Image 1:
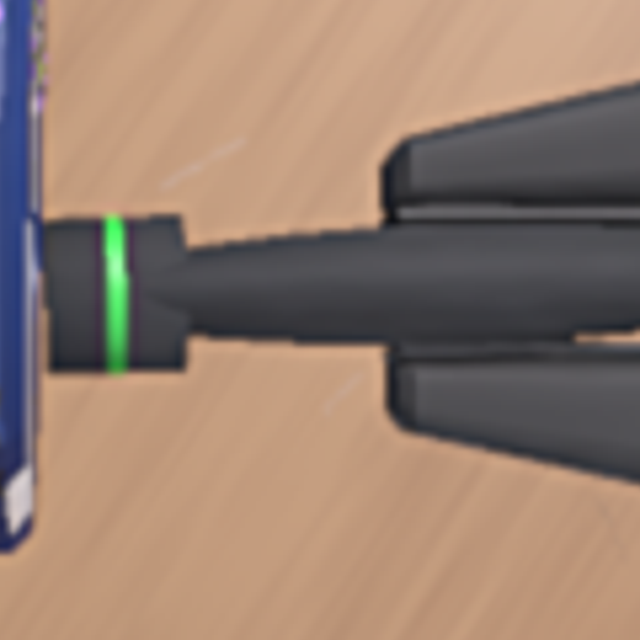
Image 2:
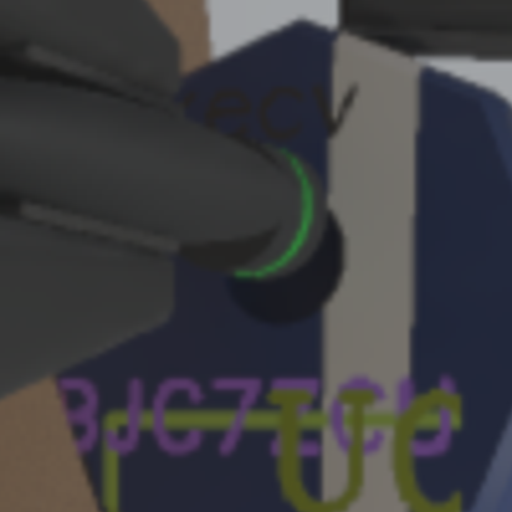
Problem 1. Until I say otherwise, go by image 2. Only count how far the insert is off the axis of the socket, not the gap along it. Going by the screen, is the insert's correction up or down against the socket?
The correction is down on the screen.
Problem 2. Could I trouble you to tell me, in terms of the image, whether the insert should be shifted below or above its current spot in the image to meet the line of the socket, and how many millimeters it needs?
Below, 3.0 mm
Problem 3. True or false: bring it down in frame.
True
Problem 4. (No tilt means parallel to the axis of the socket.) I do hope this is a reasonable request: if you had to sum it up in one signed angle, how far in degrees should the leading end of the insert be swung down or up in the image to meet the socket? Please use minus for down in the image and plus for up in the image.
-2.5°
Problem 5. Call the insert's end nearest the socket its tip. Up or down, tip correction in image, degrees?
Down 2.5°
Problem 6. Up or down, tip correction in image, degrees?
Down 2.5°
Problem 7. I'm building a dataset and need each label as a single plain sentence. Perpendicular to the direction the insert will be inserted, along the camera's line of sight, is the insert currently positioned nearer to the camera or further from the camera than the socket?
It is positioned further from the camera.
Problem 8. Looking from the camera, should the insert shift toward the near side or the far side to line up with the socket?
Near side
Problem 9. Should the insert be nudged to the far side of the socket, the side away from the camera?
No
